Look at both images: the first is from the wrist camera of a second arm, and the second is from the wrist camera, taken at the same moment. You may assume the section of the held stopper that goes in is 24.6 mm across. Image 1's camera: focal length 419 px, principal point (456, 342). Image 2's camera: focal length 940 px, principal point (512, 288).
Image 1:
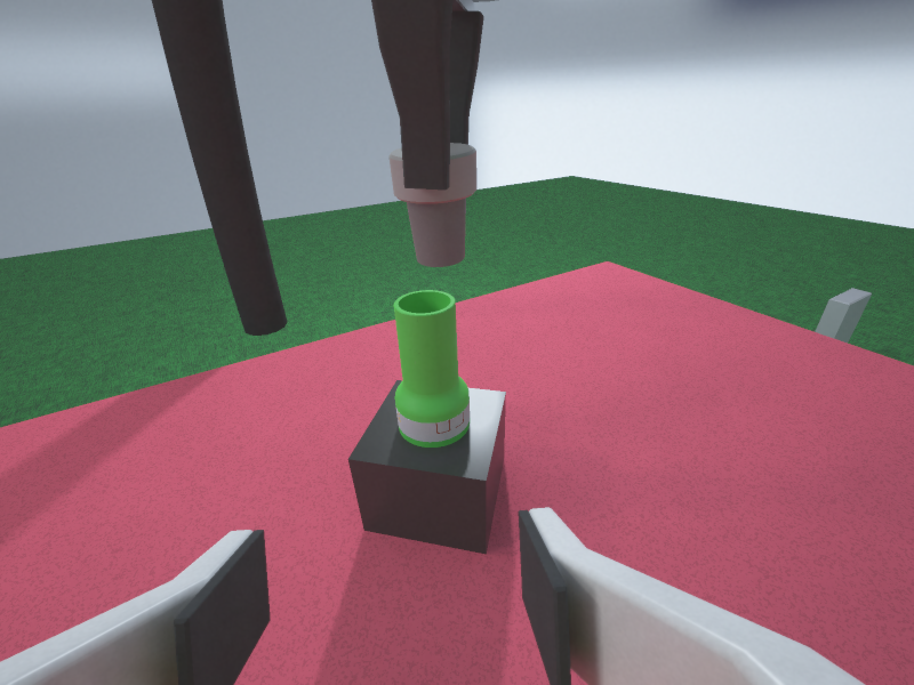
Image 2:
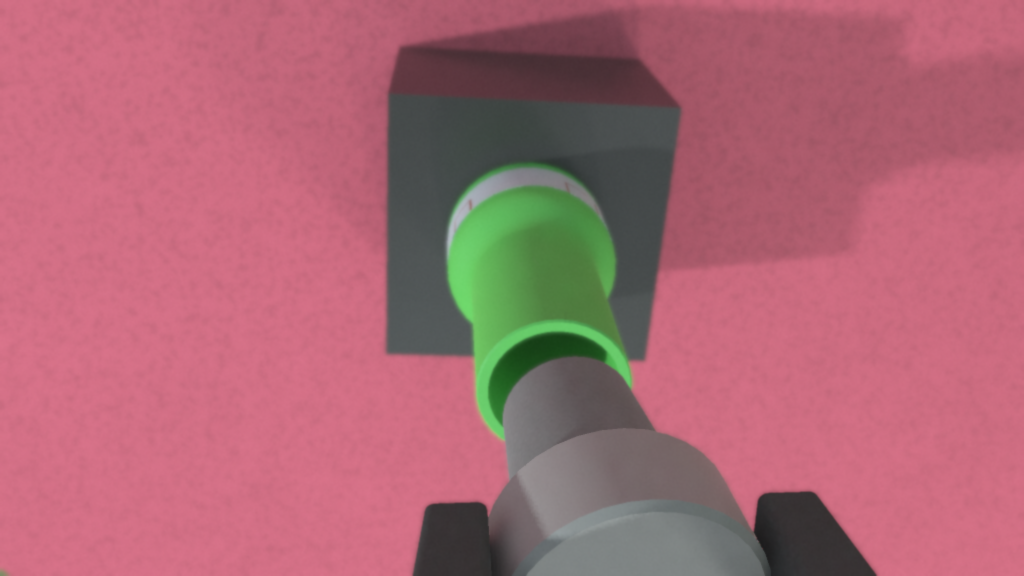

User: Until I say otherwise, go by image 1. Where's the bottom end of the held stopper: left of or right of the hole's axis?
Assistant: right
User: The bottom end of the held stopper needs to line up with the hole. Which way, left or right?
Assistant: left
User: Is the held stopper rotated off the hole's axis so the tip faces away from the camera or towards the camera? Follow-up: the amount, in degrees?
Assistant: 4° away
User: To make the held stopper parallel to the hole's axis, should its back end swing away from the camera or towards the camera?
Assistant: away
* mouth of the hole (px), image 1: (424, 301)
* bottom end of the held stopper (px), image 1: (440, 257)
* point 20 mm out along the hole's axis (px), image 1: (421, 261)
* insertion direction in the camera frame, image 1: [0.04, 0.87, 0.50]
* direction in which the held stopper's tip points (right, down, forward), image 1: [0.05, 0.83, 0.56]
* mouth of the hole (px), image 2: (554, 390)
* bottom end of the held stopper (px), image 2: (568, 414)
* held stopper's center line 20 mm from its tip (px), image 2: (594, 490)
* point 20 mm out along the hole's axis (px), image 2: (566, 452)
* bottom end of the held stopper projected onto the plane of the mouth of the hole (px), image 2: (555, 347)
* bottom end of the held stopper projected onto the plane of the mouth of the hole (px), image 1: (443, 302)
